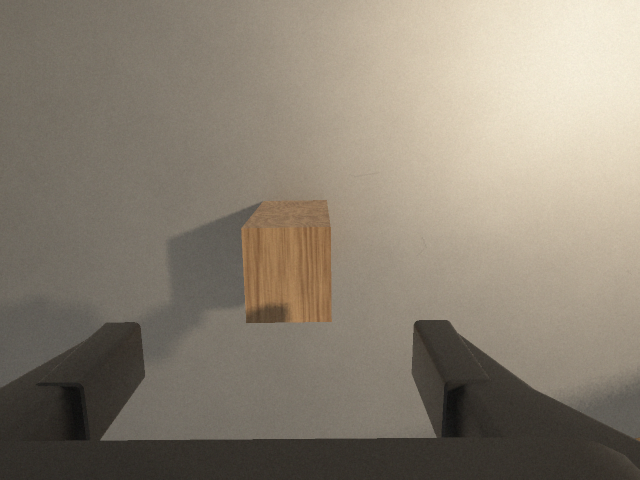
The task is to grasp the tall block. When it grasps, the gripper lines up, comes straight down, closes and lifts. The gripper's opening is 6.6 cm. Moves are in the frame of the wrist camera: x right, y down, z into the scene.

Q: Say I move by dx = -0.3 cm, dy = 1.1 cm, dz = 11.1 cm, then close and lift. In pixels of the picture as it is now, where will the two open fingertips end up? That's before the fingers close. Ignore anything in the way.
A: [224, 318] and [361, 317]

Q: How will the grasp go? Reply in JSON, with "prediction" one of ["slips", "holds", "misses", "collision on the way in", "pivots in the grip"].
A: {"prediction": "misses"}
